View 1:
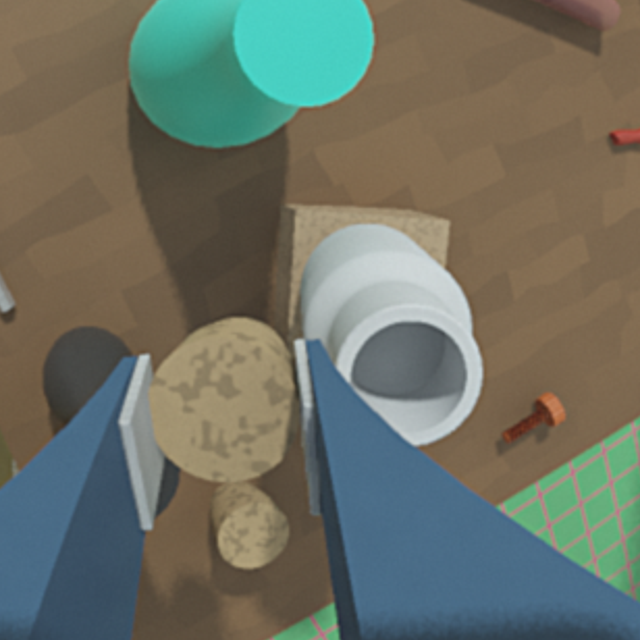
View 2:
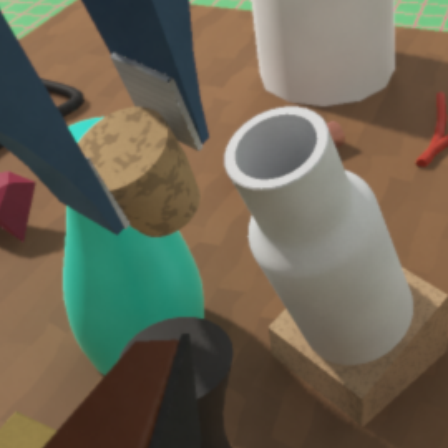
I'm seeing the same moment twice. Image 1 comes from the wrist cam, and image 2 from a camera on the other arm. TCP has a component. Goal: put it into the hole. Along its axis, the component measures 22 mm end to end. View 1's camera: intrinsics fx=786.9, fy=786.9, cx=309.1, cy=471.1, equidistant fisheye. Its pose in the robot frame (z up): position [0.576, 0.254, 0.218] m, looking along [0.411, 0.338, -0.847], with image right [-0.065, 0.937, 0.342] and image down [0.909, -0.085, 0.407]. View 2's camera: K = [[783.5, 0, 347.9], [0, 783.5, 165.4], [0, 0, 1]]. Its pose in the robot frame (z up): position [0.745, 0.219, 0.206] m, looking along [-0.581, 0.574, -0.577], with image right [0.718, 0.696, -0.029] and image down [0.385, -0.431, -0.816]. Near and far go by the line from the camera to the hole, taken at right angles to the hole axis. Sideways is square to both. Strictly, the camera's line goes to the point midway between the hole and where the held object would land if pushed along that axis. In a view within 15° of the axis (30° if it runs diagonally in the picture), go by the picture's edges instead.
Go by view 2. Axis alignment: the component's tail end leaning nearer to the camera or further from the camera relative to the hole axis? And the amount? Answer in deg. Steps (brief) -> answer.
If it were straight, the component would be seen about 47° from end-on
It's seen about 45° from end-on
Its tail end leans 47 - 45 = 2° nearer to the camera, so its leading end points further from the camera
=> nearer, 2°

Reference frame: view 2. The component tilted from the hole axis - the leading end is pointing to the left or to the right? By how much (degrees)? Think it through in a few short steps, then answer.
Leading end at (166, 206)
20 mm back along its center line: (123, 153)
If it were straight, that would be at (126, 149)
The difference has a component of 4.6 px to the left
At about 4.87 px/mm, that's 4.6 / 4.87 = 0.9 mm
Its tail end leans asin(0.9 / 20) = 3° that way, so its leading end points to the right
=> right, 3°

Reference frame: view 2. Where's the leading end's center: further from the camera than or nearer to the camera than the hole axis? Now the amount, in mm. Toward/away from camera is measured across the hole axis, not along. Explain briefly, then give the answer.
View 2: leading end at (166, 206), hole at (275, 145)
View 1: leading end at (240, 365), hole at (409, 378)
Let g be the gap along the axis, d the offset away from view 2's camera, and s the offset to the right in view 2
s ≈ -29.4 mm
In view 2 it looks -1.6 mm out along the axis: 0.73 g + 0.68 d + 0.07 s = -1.6
In view 1 it looks -14.0 mm out along the axis: 0.33 g - 0.61 d + 0.72 s = -14.0
Solving: g = 7.7 mm, d = -7.6 mm
=> nearer, 7.6 mm

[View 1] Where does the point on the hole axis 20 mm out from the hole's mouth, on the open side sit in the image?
(427, 416)

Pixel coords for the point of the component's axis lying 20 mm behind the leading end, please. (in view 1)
(224, 406)

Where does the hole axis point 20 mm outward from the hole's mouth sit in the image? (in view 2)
(247, 88)

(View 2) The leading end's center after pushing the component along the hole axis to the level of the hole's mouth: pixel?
(180, 225)

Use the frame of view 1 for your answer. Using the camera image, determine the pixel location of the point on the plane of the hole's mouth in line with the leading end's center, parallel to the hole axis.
(243, 353)

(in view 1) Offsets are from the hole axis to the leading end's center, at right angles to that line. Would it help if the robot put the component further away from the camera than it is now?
Yes

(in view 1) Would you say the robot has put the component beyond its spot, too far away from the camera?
No

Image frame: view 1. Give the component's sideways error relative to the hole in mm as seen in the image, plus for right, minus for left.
-28.8 mm

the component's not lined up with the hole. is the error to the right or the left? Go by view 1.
to the left
